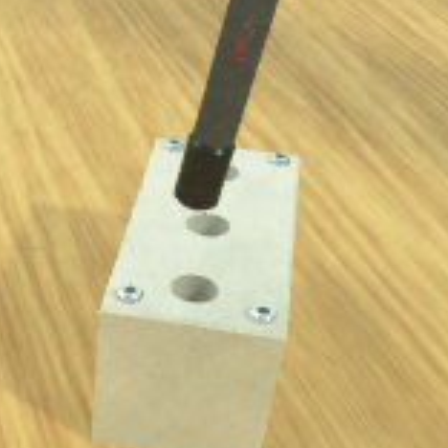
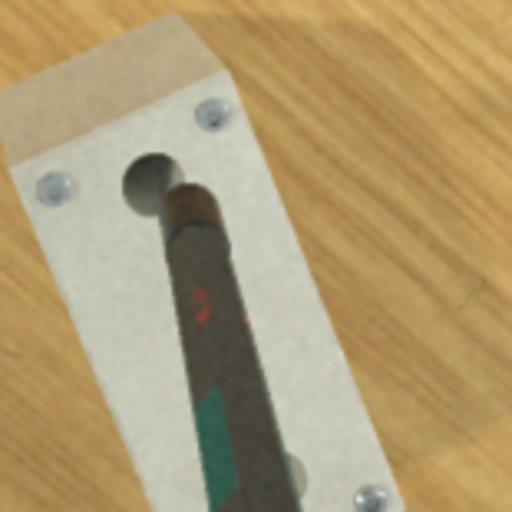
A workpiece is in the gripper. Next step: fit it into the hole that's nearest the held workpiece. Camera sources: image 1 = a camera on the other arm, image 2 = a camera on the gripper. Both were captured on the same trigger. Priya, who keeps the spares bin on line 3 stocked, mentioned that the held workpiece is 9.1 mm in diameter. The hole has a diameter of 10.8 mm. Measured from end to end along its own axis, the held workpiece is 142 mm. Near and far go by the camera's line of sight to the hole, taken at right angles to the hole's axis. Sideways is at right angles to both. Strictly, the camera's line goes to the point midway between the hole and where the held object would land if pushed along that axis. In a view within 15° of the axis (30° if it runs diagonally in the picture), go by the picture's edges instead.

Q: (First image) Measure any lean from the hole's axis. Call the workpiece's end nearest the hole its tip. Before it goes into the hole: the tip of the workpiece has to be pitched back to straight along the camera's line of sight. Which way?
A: Toward the lens

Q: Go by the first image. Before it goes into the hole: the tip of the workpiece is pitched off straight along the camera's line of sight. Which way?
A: Away from the lens

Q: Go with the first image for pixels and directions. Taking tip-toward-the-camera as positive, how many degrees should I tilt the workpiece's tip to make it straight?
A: 2 degrees

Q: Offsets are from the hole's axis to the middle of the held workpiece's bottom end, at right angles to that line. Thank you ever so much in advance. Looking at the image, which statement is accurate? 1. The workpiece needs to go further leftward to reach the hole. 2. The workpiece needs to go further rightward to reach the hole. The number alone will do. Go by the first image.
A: 2

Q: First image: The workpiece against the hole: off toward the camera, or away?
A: toward the camera

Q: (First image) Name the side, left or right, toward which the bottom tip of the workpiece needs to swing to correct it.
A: right

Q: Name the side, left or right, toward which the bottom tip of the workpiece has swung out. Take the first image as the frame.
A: left

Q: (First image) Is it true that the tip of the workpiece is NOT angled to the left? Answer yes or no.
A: no
